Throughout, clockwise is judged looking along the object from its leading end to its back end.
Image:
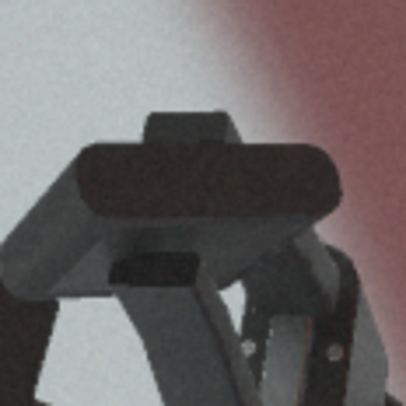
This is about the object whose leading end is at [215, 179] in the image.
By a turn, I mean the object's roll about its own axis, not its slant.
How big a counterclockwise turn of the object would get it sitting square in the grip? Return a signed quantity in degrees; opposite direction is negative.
-24

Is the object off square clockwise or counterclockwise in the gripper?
counterclockwise
